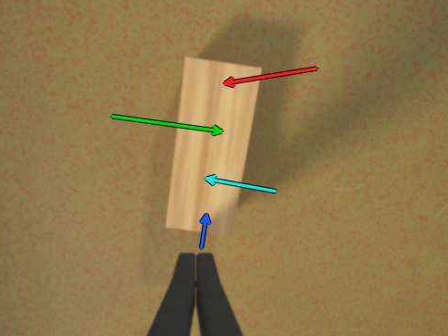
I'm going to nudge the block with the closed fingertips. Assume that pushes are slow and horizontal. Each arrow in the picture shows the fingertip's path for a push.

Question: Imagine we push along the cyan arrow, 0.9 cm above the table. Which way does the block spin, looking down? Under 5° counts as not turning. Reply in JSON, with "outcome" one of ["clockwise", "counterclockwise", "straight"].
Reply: {"outcome": "clockwise"}
